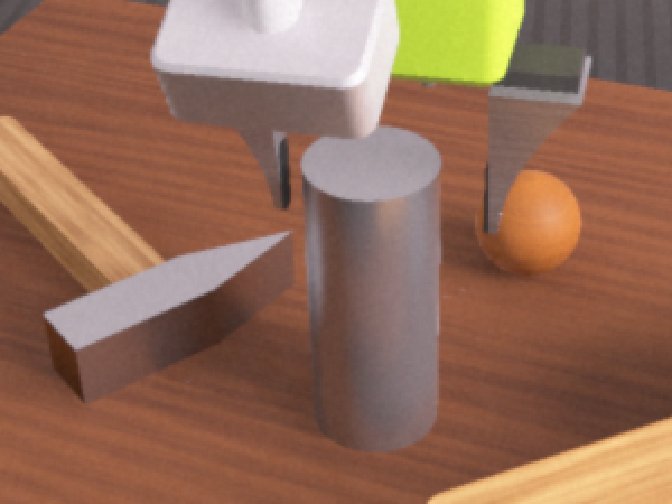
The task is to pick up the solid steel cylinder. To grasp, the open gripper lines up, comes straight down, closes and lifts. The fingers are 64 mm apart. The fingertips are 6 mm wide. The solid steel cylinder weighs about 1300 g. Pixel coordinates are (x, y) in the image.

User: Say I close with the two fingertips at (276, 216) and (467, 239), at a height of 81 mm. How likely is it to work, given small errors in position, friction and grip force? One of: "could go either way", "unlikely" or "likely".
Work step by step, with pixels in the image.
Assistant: Way in: clear.
The fingers overlap it by 25 mm from their tips.
Width at the pads: 43 mm
Once gripped, the pads press on it head-on.
Weight: about 1300 g
Center of mass: (373, 293), 2 mm horizontally from the middle of where it's gripped
The pads can hold that.
Answer: likely
